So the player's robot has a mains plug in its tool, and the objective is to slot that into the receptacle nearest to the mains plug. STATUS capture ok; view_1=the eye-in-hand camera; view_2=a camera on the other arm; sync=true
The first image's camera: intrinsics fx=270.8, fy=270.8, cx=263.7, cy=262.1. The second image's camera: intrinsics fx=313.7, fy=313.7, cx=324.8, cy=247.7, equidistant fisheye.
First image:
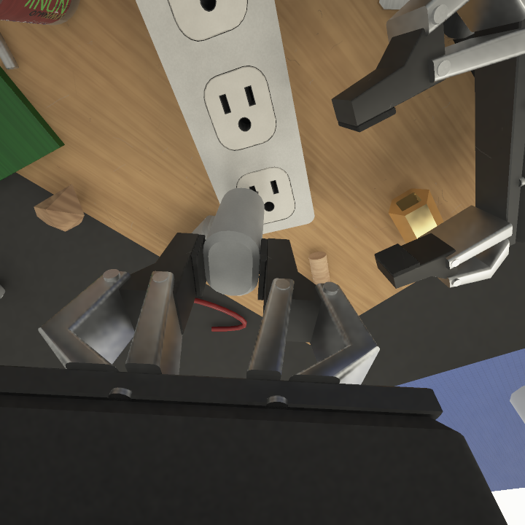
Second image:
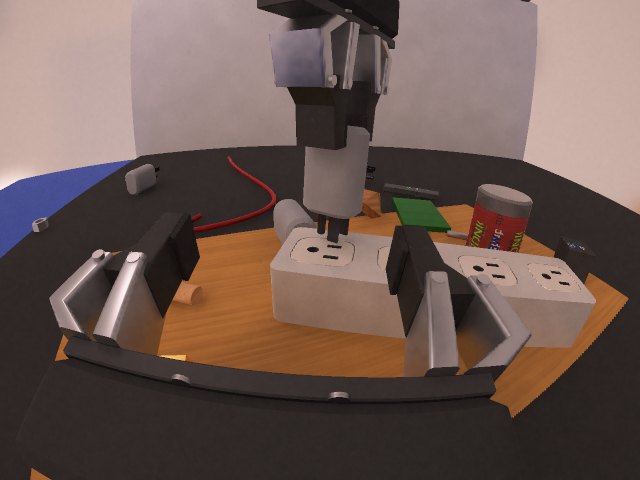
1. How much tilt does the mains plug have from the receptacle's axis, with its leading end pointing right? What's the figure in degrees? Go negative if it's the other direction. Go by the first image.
1
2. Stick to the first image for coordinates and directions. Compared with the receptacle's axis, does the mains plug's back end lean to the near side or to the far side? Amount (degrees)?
1° to the near side
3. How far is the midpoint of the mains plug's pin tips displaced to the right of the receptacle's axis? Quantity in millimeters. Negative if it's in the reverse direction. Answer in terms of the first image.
-11.7
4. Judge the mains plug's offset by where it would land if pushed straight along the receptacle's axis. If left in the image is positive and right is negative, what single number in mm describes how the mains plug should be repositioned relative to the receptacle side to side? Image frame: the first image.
-11.7 mm
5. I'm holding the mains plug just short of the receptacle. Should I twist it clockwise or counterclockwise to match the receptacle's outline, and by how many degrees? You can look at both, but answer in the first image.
Counterclockwise, 19 degrees.
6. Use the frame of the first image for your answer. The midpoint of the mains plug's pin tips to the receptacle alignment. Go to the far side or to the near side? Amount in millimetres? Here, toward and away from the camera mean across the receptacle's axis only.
3.3 mm to the near side
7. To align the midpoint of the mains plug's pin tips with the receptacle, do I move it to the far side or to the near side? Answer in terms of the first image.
near side
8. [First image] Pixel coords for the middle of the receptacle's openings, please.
(266, 197)
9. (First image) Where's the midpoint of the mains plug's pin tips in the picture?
(245, 203)
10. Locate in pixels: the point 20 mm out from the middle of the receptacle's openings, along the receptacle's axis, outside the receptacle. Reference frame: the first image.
(265, 213)
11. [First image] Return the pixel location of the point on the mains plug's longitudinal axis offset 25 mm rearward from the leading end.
(241, 224)
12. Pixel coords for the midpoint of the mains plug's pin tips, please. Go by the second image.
(329, 235)
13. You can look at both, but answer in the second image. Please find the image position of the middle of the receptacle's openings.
(323, 250)
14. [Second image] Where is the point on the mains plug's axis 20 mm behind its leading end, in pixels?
(332, 203)
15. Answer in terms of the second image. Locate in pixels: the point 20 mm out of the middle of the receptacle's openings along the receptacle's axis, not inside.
(324, 217)
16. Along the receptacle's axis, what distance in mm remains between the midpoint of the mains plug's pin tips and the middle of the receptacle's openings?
3.8 mm
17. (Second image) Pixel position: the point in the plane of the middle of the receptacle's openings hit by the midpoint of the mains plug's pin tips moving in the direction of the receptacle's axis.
(329, 241)
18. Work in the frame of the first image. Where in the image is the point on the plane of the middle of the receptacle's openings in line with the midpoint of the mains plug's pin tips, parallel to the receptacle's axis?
(246, 200)
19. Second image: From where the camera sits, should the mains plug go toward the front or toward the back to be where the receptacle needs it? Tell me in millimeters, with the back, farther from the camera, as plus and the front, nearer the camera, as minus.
-11.7 mm
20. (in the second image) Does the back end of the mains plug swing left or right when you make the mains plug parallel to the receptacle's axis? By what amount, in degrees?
2° left
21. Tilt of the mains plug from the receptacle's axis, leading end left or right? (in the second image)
left
